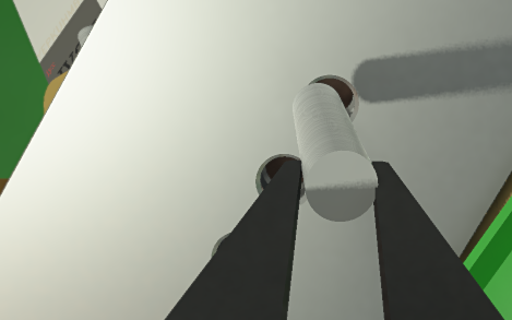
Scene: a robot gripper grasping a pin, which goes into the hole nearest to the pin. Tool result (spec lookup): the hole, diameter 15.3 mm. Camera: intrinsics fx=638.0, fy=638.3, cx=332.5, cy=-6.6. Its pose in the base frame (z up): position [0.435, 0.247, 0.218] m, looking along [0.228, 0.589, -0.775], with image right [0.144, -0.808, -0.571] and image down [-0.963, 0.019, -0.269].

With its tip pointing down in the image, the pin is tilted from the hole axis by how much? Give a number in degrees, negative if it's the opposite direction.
0
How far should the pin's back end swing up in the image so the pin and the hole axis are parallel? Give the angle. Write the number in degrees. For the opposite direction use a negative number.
0
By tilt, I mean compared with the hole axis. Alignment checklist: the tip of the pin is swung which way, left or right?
left
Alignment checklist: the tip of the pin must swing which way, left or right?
right
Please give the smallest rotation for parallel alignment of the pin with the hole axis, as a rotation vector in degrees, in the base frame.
[-6, 1, -2]
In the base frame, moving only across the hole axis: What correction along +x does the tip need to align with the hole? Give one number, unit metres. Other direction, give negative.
-0.004
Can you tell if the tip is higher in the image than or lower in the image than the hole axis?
Higher
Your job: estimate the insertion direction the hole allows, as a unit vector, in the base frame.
[0.30, 0.58, -0.76]
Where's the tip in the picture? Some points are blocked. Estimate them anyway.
(317, 107)
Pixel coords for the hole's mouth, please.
(329, 103)
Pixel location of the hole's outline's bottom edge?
(329, 128)
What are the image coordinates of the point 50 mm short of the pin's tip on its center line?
(338, 174)
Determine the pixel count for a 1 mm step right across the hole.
3.3
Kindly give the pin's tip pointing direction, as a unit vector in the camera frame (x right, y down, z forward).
[-0.10, -0.08, 0.99]
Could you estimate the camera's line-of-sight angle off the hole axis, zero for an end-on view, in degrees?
14°
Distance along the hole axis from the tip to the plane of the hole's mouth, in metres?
Can't tell exactly from nearly end-on: roughly 0.016 to 0.037 m. A side view would settle it.
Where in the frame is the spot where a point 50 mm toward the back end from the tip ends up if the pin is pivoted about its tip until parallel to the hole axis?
(308, 172)
